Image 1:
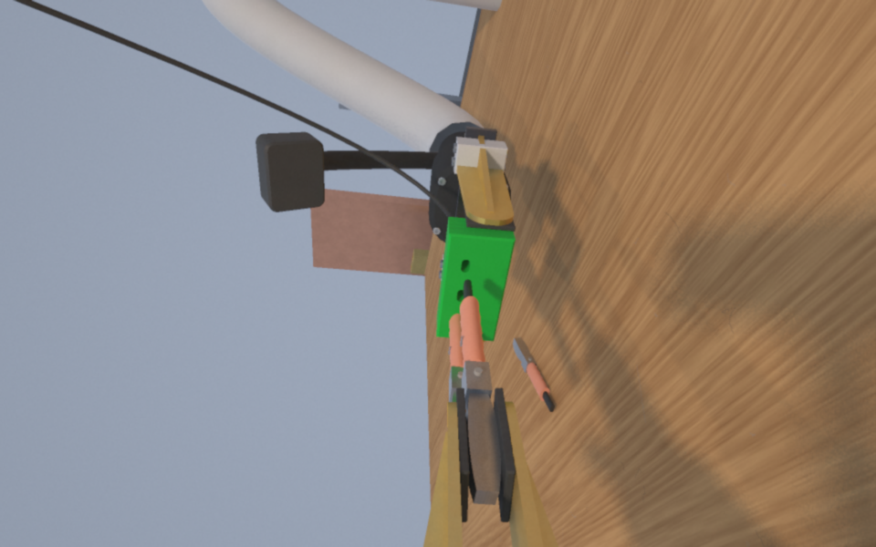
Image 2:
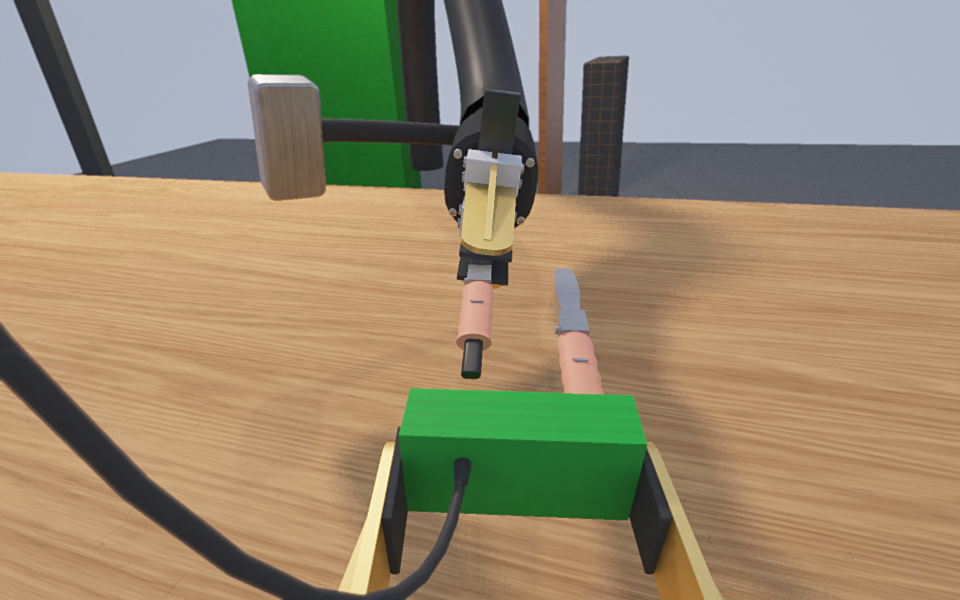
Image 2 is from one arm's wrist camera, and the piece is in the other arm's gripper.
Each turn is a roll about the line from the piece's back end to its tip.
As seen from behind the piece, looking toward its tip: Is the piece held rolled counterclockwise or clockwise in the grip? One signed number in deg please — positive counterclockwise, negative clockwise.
-6

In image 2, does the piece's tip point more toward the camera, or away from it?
toward

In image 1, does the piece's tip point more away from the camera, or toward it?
away

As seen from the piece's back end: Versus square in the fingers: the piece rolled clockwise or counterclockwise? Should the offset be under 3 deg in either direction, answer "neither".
clockwise

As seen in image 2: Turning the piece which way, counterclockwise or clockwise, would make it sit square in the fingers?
clockwise
